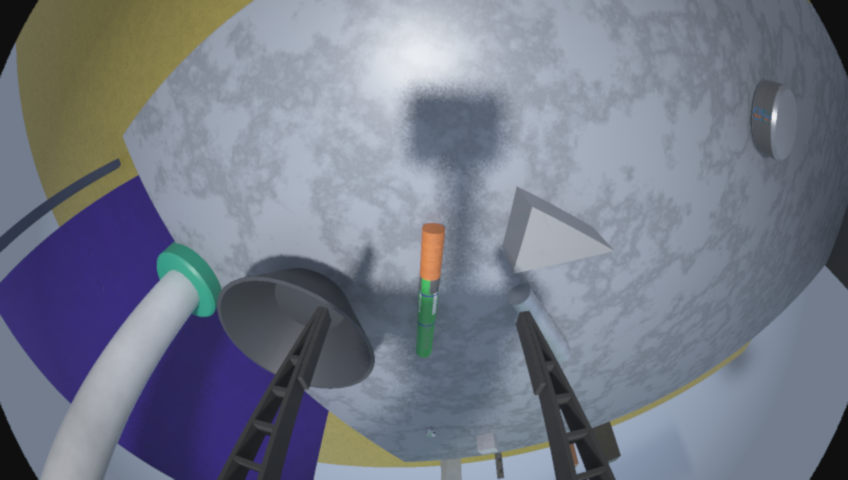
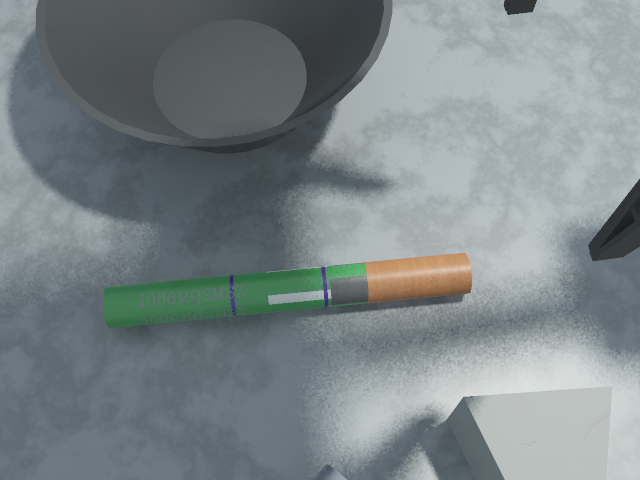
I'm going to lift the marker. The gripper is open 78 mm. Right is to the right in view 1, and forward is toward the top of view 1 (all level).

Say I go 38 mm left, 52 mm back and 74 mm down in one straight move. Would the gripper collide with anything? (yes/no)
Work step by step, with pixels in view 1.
Path of the gripper's tip: (423, 318) to (373, 291)
Height above the table: 101 mm to 27 mm
After 64 mm, a finger hits the bowl at (321, 298).
Answer: yes
